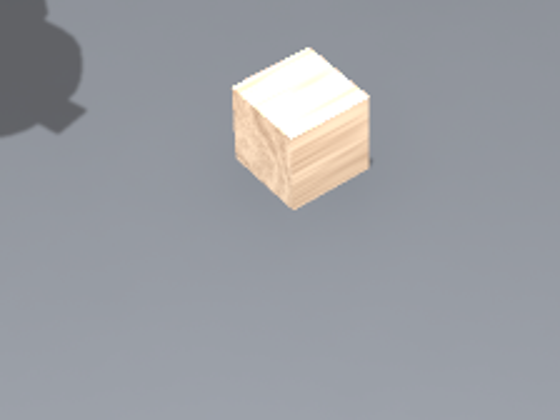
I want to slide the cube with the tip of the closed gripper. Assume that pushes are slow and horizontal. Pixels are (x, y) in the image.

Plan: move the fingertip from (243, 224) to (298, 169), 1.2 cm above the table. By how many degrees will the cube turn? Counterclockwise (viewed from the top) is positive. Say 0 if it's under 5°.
16
